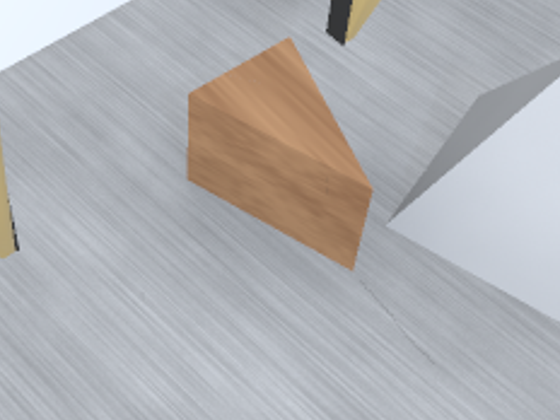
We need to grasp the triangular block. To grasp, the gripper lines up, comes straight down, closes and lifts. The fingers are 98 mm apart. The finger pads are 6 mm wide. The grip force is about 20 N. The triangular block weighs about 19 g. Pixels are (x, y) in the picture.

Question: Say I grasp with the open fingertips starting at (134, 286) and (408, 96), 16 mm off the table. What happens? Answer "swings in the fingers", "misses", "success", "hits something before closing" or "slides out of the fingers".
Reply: success
